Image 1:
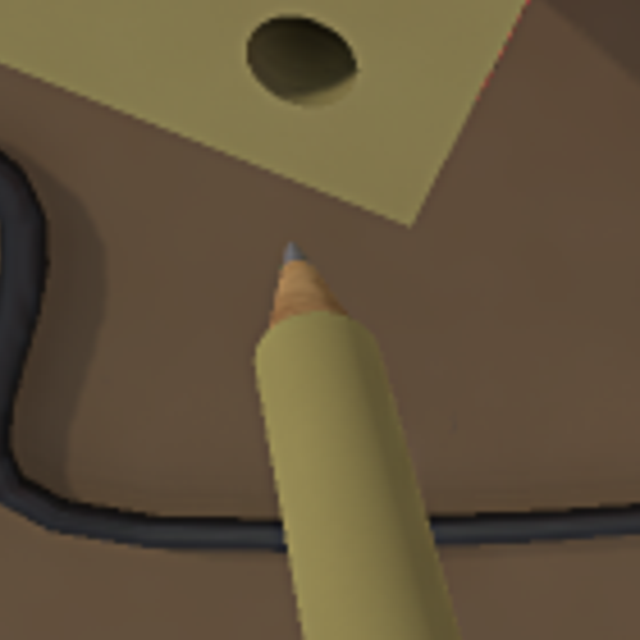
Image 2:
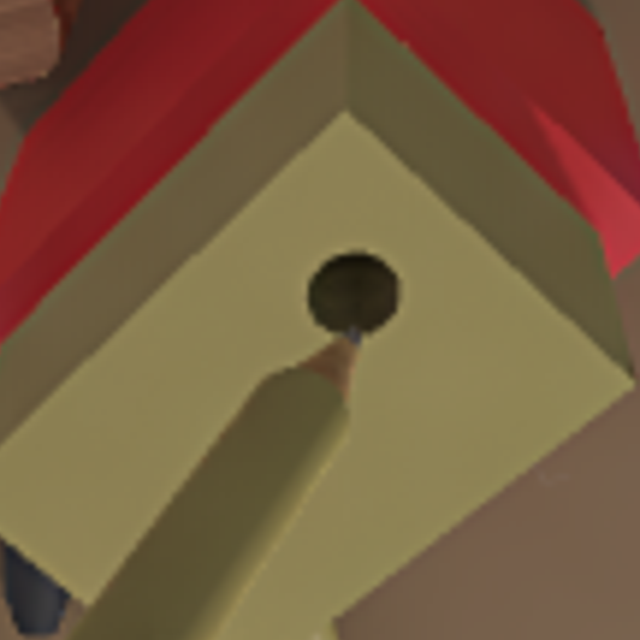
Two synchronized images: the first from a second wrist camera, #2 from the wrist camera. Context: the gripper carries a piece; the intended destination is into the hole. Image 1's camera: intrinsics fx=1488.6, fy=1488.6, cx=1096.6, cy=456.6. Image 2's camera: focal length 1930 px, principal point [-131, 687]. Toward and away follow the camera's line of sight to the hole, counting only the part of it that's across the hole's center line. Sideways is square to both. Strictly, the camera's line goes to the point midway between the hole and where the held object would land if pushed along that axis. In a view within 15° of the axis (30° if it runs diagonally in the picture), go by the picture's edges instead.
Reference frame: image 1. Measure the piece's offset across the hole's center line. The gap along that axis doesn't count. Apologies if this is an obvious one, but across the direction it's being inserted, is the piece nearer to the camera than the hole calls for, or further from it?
further
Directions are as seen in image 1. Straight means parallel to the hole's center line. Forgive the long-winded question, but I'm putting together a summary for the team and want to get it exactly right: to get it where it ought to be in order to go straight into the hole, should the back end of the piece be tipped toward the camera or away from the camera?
Away
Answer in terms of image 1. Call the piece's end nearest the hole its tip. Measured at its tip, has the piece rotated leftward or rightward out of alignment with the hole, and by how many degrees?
Leftward, 13°
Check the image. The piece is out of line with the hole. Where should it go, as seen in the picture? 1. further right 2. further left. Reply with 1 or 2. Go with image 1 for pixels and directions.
2
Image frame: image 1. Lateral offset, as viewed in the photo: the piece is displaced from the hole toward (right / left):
Right
